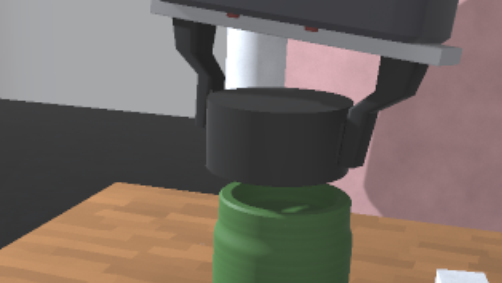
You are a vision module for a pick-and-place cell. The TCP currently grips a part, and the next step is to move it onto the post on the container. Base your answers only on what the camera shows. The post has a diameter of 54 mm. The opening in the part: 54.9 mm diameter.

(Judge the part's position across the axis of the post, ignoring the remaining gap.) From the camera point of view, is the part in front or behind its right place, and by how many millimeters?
Behind, 5 mm
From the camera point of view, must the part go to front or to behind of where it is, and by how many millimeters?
To front, 5 mm
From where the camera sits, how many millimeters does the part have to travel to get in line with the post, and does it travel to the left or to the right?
4 mm, to the right
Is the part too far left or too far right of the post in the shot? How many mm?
Left, 4 mm
